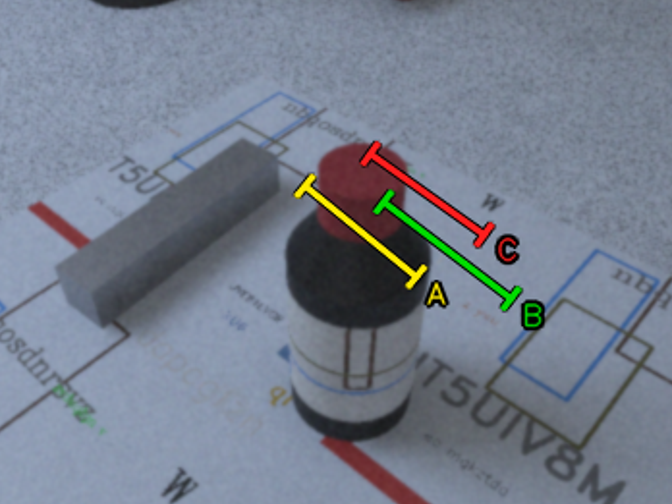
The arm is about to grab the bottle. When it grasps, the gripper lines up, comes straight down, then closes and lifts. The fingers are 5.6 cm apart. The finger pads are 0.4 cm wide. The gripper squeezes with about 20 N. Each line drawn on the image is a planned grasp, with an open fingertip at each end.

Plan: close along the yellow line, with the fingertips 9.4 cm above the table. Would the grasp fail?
No
